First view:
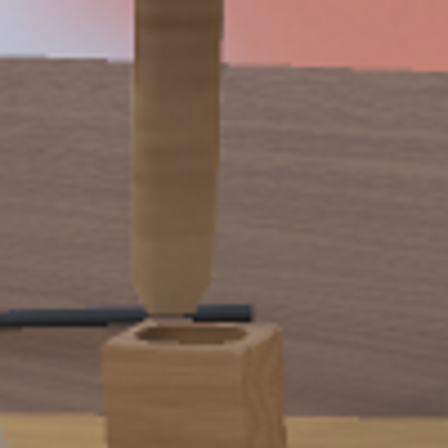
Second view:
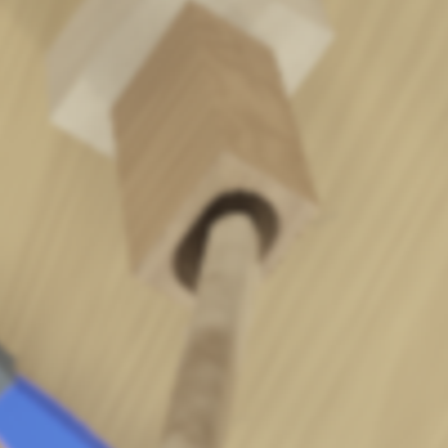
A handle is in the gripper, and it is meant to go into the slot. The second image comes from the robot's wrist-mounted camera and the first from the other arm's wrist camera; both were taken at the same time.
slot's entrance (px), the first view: (191, 334)
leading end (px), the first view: (172, 310)
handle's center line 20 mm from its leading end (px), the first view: (176, 138)
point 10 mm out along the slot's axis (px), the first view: (187, 246)
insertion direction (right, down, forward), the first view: [0.05, 0.93, 0.35]
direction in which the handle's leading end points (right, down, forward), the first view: [-0.03, 0.85, 0.53]
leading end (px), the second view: (239, 238)
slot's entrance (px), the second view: (225, 244)
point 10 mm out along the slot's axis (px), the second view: (234, 287)
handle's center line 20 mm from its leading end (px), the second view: (217, 336)
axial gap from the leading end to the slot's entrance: 2.7 mm
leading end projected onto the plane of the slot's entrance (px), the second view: (237, 227)
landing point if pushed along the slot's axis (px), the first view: (173, 333)

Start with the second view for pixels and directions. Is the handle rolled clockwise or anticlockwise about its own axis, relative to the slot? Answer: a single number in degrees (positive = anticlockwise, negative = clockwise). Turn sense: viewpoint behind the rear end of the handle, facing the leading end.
37.7

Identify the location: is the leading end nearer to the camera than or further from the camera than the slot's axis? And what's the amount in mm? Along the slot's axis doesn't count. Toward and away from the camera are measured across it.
1.6 mm nearer

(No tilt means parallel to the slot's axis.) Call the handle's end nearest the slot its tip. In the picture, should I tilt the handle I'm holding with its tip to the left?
Yes

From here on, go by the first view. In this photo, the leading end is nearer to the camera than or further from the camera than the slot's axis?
further

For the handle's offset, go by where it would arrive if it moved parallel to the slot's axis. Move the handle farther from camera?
No

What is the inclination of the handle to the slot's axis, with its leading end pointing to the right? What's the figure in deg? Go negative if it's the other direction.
-4.2
